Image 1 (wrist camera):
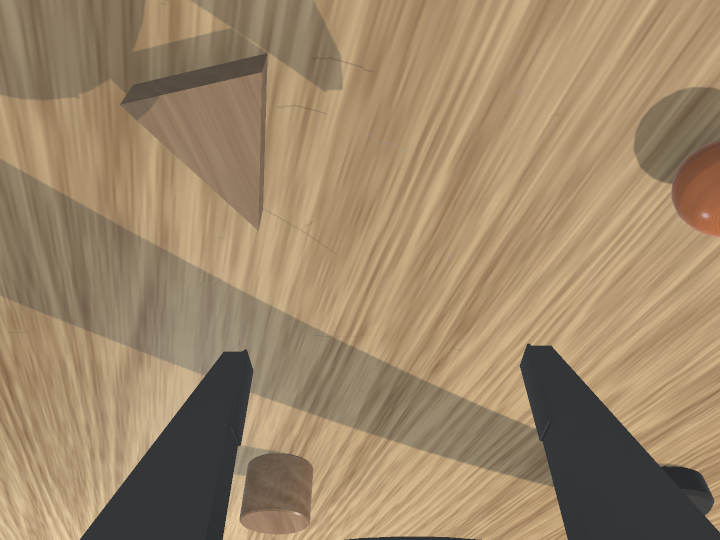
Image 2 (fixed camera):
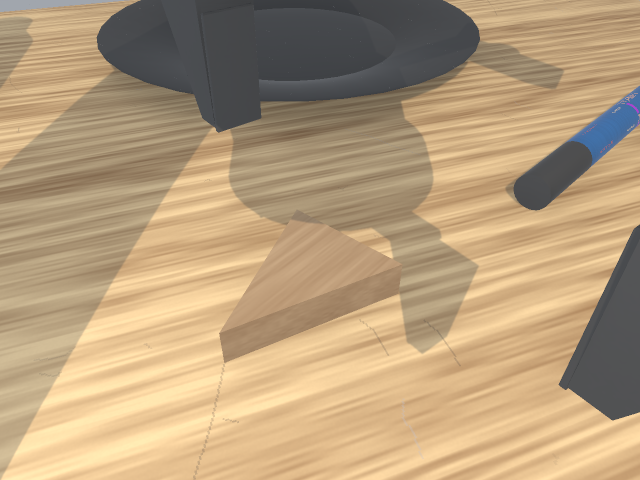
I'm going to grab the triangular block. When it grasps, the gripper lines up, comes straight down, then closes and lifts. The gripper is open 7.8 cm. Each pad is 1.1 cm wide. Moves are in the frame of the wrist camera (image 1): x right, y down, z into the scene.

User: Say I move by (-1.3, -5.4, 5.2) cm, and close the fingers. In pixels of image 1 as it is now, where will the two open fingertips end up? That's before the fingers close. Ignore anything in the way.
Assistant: (246, 197) and (447, 192)

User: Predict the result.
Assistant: A finger hits the triangular block on the way in.

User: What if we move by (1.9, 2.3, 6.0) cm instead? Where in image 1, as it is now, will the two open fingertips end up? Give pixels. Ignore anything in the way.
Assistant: (329, 389) and (523, 385)

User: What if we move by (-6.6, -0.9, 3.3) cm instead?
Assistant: (82, 318) and (303, 313)
